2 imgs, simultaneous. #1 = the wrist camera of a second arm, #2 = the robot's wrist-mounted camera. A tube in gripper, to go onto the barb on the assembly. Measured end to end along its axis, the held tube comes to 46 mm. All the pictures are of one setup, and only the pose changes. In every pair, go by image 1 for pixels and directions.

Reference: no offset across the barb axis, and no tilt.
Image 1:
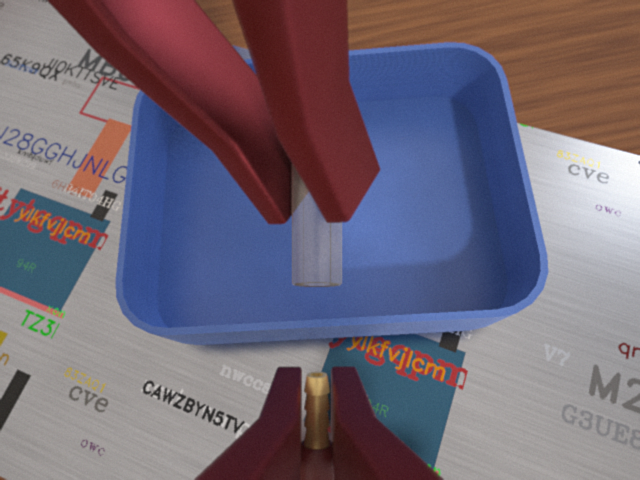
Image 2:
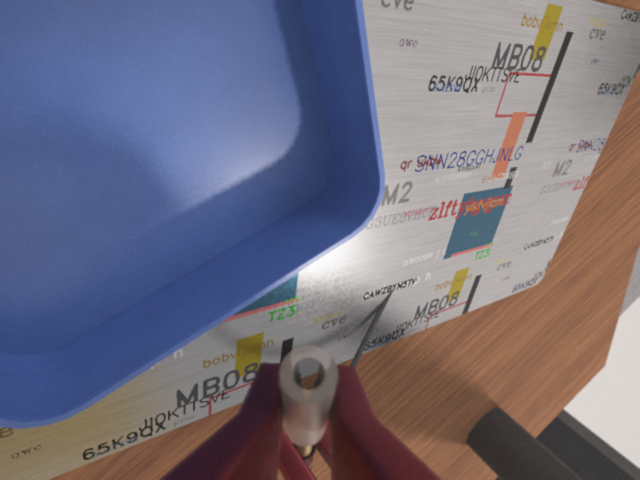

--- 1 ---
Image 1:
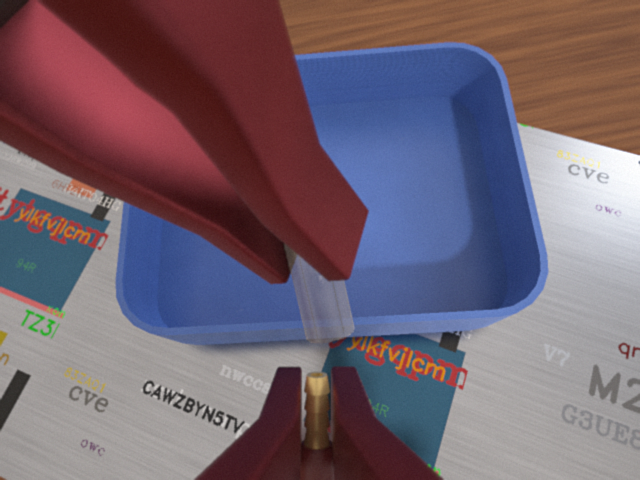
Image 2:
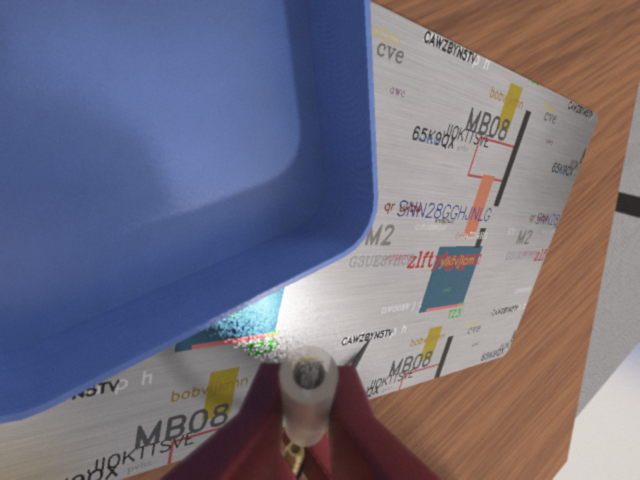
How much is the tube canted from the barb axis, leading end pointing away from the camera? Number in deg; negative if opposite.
+6
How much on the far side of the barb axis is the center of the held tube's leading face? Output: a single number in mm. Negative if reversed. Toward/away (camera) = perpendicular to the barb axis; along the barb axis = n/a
+1.4
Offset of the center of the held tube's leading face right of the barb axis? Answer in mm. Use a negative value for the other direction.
+3.1
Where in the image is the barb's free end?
x=316, y=374

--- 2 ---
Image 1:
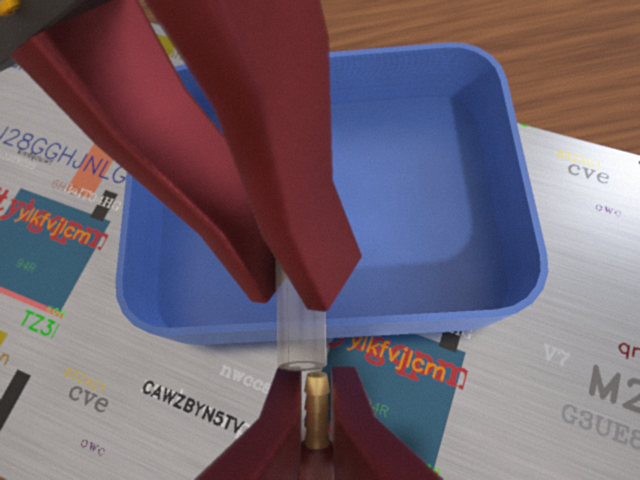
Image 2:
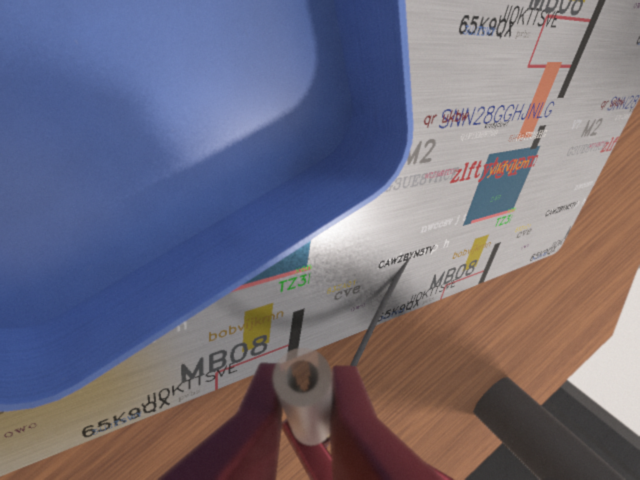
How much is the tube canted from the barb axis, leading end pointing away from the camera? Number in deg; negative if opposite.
-4
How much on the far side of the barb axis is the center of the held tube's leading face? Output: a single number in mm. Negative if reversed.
+1.9
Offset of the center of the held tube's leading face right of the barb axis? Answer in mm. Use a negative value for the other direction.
-3.3
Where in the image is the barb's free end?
x=316, y=374

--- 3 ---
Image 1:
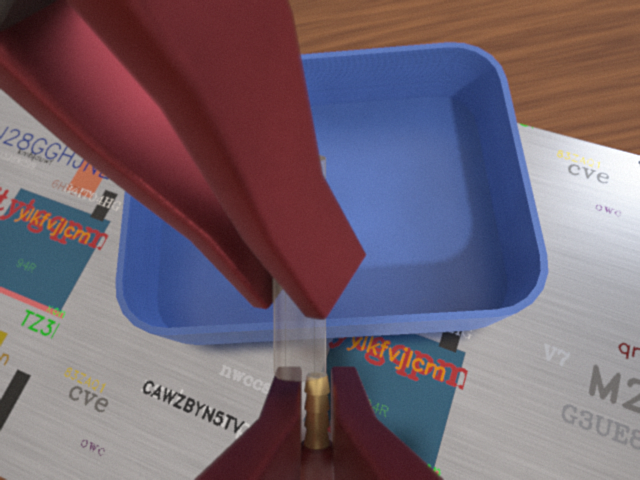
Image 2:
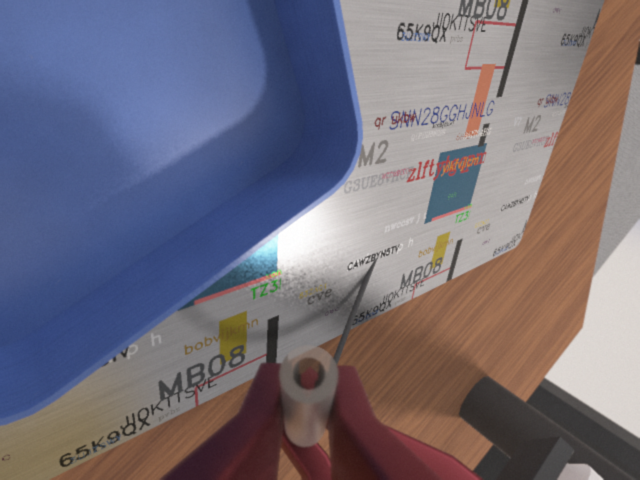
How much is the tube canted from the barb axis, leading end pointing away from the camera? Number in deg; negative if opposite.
0
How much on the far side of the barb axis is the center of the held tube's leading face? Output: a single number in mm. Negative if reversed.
-4.4
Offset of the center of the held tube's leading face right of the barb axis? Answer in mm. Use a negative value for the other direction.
-3.7
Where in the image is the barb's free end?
x=316, y=374
